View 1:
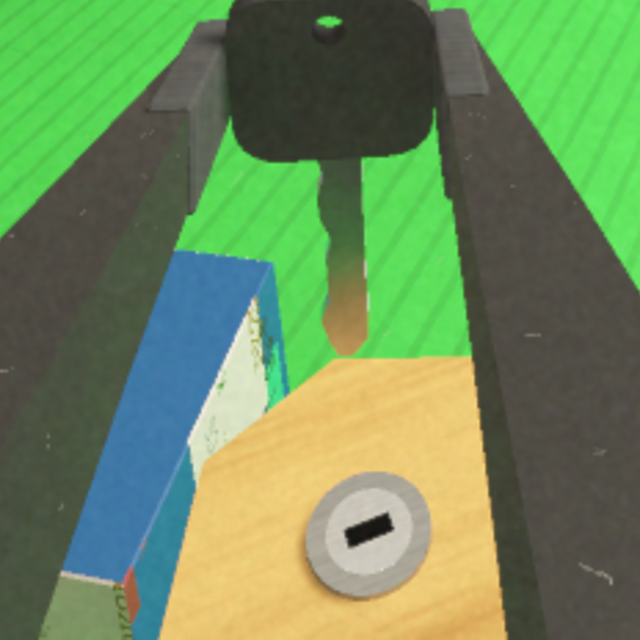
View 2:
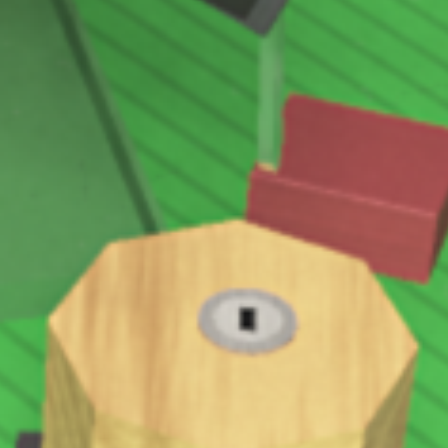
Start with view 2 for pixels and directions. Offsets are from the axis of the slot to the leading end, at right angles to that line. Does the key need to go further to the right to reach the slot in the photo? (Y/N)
N
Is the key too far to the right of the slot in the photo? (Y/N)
Y
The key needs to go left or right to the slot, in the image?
Left
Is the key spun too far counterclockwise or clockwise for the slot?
Clockwise
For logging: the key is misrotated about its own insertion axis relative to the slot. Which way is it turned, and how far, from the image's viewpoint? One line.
clockwise 17 degrees
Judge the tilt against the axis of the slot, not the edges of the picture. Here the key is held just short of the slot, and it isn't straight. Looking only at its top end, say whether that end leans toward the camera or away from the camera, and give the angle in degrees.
Toward the camera, 2°
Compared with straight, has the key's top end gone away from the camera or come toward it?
Toward
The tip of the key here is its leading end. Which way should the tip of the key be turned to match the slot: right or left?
Left
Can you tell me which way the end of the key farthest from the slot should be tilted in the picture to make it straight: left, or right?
Right
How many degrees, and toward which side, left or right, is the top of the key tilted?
4 degrees, left
